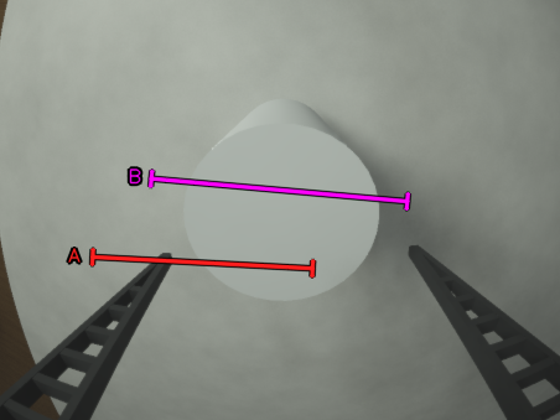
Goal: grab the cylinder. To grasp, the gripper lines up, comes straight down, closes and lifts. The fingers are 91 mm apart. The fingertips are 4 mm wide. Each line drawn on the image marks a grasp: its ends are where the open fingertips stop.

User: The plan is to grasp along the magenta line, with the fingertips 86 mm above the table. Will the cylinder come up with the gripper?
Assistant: Yes
